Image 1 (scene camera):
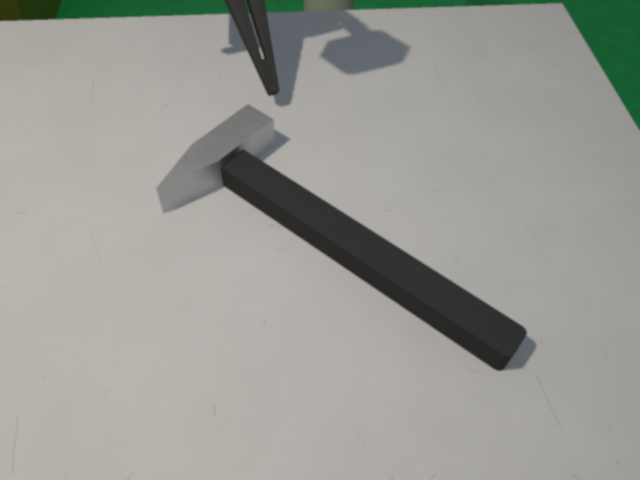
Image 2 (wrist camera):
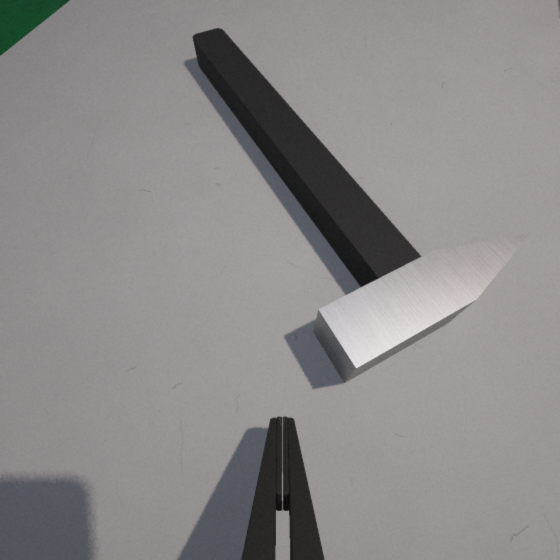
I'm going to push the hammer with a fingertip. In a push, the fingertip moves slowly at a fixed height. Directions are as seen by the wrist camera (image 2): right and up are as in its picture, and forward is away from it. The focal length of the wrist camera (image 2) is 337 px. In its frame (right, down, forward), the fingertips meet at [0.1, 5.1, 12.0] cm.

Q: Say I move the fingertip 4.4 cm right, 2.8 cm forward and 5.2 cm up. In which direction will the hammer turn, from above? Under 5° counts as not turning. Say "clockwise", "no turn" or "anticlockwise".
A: no turn

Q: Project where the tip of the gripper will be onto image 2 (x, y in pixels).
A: [382, 279]

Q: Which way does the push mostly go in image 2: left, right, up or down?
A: up

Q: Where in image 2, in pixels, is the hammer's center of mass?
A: [388, 275]
